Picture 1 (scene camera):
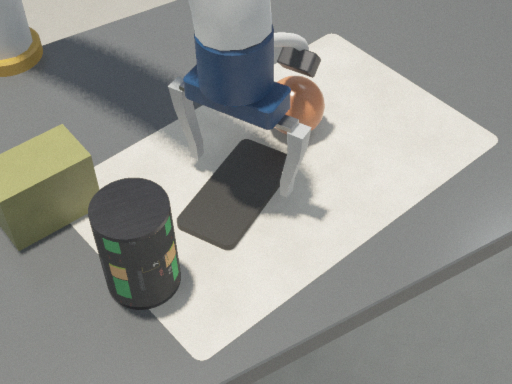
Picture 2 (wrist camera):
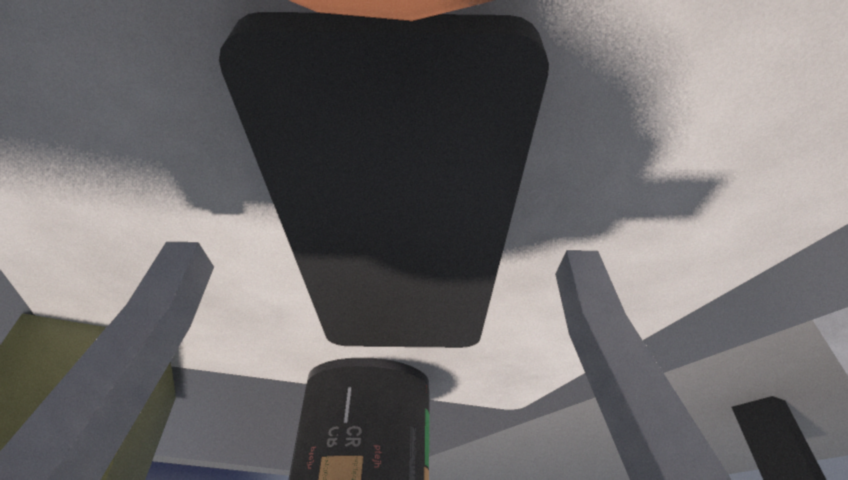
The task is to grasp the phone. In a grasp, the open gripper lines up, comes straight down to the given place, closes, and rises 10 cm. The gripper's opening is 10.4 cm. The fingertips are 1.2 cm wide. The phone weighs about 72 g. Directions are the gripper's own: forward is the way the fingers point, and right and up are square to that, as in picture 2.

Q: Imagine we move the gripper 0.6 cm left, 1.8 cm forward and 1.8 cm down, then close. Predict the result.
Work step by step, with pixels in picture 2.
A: Open fingertips: (225, 245) and (519, 251)
Their height above the table: 0.3 cm
Way in: clear.
The fingers overlap it by 0.6 cm from their tips.
Width at the pads: 7.0 cm
Once gripped, the pads press on it head-on.
Weight: about 72 g
Center of mass: (397, 243), 0.5 cm horizontally from the middle of where it's gripped
The pads can hold that.
Answer: It's held firmly, and lifts cleanly.

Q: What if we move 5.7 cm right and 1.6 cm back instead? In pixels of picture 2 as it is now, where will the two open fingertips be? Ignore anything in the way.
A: (398, 307) and (778, 315)

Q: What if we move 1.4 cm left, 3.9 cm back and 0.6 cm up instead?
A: (73, 378) and (537, 386)

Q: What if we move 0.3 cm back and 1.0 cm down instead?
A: (215, 280) and (553, 287)

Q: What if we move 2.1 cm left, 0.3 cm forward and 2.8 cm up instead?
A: (80, 177) and (504, 187)

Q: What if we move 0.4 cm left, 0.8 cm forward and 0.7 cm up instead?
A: (192, 217) and (546, 225)

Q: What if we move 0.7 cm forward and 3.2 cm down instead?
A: (246, 291) and (532, 296)
